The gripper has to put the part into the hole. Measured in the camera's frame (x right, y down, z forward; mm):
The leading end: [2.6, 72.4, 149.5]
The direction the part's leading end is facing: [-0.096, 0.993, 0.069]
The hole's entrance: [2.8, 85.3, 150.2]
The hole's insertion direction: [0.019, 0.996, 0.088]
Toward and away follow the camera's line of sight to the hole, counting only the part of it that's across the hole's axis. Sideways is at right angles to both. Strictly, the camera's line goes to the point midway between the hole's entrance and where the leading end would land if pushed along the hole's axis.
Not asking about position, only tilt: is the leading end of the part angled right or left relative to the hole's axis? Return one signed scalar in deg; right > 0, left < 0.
-7

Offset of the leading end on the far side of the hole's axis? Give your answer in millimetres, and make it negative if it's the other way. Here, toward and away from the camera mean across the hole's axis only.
0

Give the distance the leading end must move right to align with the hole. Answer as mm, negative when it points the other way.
0

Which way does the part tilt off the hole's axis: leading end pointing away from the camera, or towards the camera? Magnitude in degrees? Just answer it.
Towards, 1 deg
